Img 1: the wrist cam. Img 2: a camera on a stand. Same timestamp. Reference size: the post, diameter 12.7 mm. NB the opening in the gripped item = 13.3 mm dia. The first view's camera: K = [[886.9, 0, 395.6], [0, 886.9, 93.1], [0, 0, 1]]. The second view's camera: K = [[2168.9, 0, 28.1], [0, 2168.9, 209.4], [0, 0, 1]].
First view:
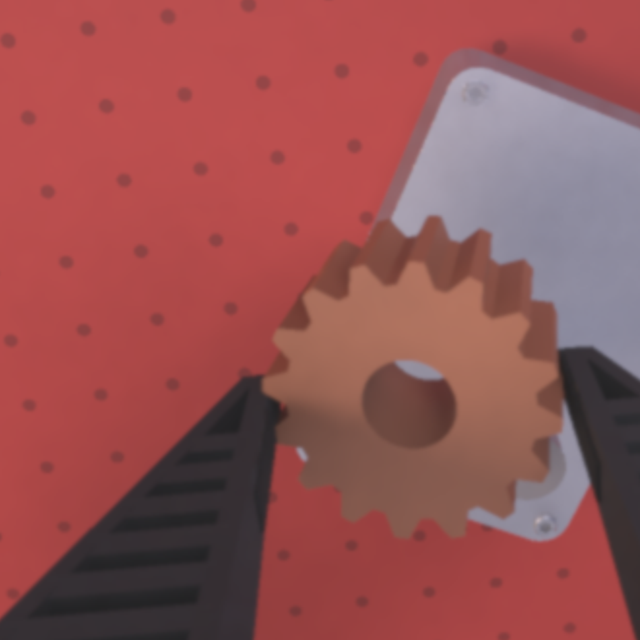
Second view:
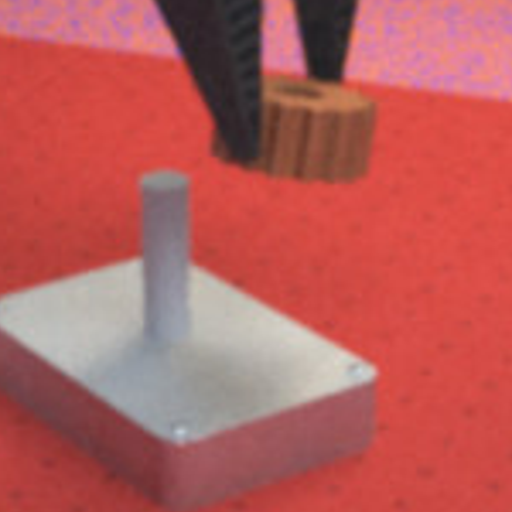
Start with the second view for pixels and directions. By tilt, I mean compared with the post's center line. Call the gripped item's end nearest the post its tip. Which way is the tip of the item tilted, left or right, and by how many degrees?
Left, 8 degrees
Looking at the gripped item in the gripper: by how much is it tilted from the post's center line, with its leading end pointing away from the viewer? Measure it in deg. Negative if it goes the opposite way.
-8
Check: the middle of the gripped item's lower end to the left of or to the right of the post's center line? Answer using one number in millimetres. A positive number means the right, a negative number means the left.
32
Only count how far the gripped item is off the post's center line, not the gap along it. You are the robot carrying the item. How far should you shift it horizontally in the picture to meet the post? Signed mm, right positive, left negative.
-32 mm
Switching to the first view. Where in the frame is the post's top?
(529, 468)
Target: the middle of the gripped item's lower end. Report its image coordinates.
(427, 340)
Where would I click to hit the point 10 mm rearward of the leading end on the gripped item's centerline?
(418, 372)
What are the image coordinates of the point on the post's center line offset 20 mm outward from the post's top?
(551, 556)
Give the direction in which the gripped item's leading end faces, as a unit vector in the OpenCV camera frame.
[0.17, -0.19, 0.97]
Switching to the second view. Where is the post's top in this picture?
(164, 179)
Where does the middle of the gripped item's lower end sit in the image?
(287, 162)
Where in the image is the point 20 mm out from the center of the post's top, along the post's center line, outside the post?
(163, 108)
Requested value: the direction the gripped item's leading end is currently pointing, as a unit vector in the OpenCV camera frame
[-0.12, 0.96, 0.26]
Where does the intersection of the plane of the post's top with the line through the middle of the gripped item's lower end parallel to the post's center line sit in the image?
(287, 178)
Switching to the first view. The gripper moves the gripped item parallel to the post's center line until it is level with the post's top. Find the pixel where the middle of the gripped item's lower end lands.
(426, 327)
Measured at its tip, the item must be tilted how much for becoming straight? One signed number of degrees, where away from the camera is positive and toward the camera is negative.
-5°
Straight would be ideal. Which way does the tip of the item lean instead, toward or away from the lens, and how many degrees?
Away from the lens, 5°
